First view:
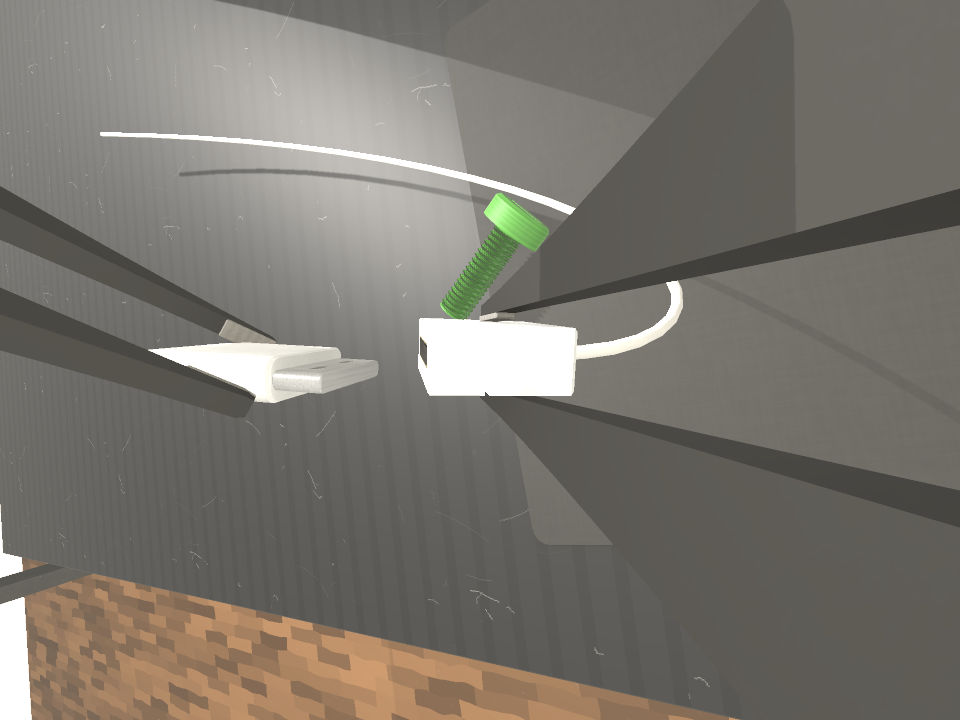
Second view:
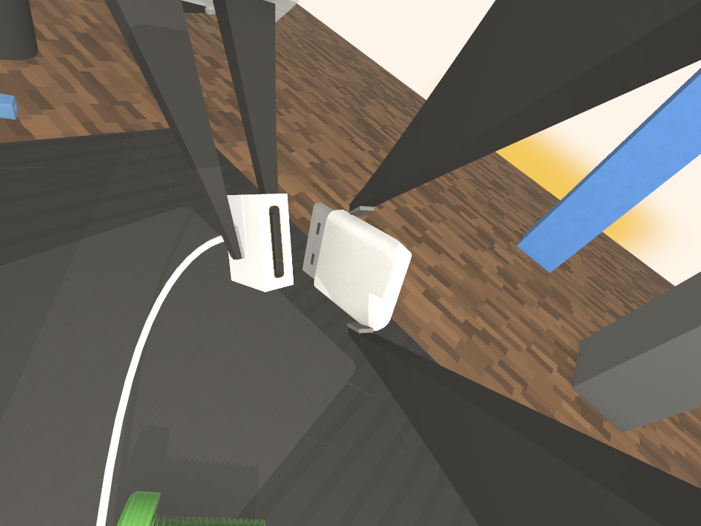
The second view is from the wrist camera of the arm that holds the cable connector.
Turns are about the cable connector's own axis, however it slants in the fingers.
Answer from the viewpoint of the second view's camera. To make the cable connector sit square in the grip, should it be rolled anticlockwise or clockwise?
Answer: Clockwise
